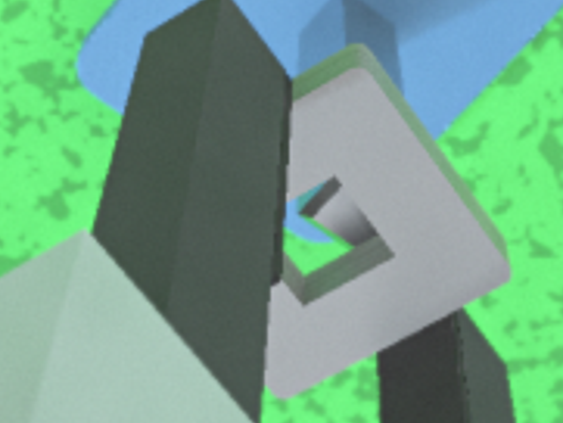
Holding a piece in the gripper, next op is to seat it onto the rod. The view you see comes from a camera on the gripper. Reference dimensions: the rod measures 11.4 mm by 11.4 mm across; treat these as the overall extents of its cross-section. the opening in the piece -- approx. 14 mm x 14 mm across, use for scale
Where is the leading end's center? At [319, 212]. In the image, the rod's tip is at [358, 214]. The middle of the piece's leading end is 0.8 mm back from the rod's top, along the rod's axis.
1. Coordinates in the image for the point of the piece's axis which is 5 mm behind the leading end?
[318, 233]

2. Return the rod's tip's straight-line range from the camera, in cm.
19.5 cm

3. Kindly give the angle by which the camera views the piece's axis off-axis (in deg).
32.0°

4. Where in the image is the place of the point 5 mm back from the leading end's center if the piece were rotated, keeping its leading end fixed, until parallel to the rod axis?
[319, 232]

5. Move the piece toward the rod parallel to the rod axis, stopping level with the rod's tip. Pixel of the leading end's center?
[319, 209]

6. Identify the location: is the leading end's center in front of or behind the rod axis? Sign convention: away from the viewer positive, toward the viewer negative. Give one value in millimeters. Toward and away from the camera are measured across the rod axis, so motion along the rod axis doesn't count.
-1.0

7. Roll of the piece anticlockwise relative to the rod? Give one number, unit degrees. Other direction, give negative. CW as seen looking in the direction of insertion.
-17.4

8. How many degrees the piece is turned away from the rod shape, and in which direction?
17.4° clockwise

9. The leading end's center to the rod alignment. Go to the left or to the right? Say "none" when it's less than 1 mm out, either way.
right
